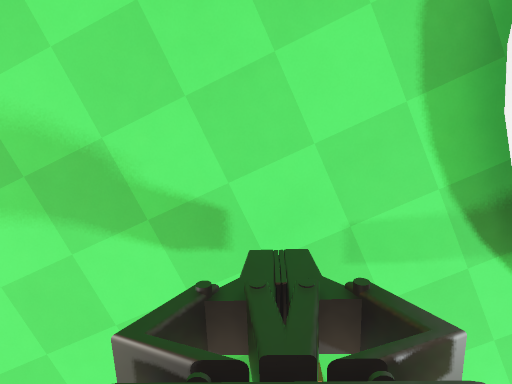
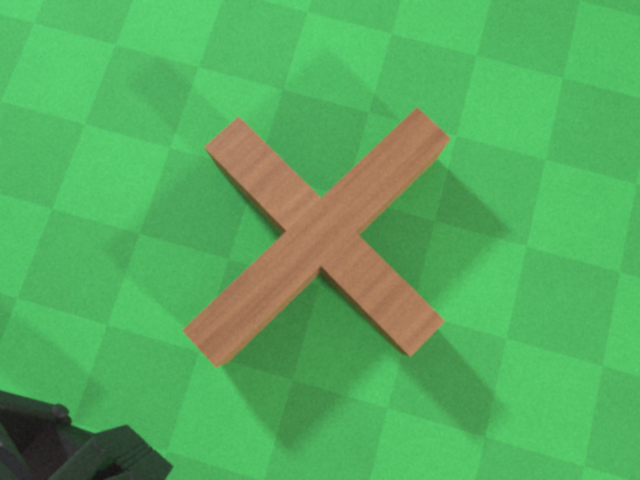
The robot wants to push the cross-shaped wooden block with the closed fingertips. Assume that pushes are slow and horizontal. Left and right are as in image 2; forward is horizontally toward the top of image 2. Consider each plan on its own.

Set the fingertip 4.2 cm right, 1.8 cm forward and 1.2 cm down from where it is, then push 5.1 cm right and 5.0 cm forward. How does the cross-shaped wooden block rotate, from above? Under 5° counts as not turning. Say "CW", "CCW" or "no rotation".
CCW

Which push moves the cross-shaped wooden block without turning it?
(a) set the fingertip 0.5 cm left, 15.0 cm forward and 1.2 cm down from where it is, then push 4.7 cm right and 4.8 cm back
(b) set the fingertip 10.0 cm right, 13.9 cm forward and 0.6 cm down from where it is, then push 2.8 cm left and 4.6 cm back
(a)

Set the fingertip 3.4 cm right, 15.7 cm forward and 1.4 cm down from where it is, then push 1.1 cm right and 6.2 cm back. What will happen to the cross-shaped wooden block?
It slides, and turns counterclockwise by about 20° (seen from above).

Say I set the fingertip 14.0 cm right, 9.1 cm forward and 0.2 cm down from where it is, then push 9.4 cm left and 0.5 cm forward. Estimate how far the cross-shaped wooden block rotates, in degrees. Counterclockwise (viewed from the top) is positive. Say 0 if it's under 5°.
44

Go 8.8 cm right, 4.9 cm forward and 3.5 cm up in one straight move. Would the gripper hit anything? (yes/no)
no

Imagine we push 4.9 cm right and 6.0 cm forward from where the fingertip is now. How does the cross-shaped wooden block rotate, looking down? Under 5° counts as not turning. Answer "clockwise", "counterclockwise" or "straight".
straight

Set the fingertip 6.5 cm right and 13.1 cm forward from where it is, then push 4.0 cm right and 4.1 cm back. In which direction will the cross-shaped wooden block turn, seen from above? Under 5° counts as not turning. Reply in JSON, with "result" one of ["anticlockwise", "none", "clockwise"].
{"result": "clockwise"}

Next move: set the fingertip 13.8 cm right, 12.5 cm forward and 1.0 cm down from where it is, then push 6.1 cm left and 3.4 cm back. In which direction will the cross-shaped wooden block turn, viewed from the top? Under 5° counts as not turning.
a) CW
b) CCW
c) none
b

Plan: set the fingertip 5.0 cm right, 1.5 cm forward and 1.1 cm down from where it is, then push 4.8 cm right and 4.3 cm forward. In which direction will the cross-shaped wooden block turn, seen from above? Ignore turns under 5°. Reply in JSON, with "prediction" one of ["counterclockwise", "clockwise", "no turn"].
{"prediction": "counterclockwise"}

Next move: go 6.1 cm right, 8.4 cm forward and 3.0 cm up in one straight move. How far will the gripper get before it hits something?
All the way

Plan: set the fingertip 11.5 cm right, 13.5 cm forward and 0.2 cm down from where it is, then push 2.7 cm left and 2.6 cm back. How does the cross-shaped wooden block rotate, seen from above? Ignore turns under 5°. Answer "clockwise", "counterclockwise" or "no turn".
no turn

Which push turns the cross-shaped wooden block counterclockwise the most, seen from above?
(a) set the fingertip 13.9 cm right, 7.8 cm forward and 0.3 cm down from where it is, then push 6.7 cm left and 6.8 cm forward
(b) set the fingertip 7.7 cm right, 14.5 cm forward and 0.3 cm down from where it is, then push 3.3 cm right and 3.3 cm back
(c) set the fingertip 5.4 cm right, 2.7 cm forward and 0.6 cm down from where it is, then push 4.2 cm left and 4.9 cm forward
(a)

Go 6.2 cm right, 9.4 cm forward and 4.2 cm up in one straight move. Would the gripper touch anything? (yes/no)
no
